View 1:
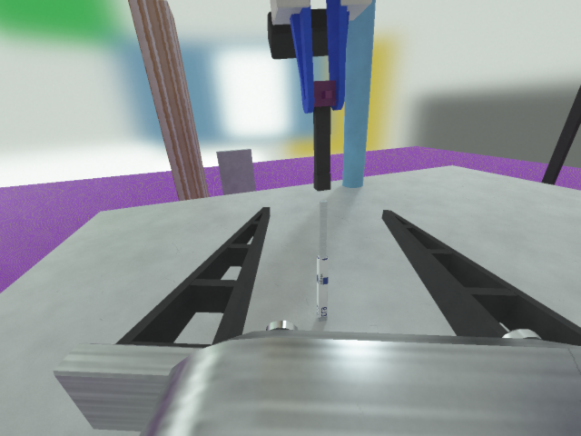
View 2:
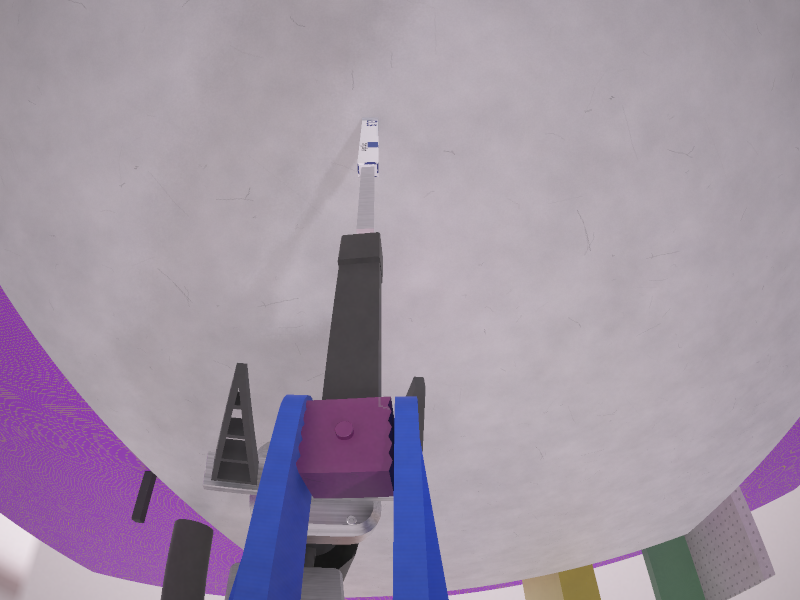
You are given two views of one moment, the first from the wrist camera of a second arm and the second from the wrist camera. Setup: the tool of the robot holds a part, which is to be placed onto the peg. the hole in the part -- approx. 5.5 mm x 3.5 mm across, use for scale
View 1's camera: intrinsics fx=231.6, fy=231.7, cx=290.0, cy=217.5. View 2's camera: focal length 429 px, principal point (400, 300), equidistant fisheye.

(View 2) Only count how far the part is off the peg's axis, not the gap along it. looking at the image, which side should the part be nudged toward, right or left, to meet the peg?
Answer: right

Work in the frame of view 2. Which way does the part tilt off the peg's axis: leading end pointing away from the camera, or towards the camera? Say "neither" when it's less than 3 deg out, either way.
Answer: neither

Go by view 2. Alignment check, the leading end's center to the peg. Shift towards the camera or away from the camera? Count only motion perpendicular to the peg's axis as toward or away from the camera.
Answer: Away

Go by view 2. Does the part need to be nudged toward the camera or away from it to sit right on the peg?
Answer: Away from it

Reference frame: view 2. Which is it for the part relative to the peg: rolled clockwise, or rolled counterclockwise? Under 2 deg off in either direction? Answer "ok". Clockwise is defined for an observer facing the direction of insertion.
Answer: Counterclockwise

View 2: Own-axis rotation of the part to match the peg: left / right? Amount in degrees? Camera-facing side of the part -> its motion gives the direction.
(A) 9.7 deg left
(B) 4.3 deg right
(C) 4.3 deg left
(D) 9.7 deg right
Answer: B

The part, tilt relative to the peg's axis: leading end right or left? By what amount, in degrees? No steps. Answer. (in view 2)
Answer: 1.0 deg right

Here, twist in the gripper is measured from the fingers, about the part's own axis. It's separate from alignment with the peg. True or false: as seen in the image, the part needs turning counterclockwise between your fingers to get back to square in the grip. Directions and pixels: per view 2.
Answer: False

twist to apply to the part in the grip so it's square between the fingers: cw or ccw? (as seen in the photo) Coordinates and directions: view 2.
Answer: cw
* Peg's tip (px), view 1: (323, 201)
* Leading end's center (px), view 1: (322, 188)
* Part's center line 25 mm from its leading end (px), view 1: (322, 154)
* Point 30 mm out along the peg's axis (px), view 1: (323, 160)
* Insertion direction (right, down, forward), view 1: [0.04, 0.91, 0.41]
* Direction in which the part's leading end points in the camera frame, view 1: [0.06, 0.90, 0.42]
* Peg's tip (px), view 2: (365, 233)
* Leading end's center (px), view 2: (362, 246)
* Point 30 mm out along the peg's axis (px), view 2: (363, 298)
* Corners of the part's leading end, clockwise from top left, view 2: (341, 234), (379, 231), (383, 257), (345, 260)
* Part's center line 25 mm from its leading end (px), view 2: (358, 306)
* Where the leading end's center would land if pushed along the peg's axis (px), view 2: (363, 229)
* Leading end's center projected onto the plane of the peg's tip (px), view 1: (322, 200)
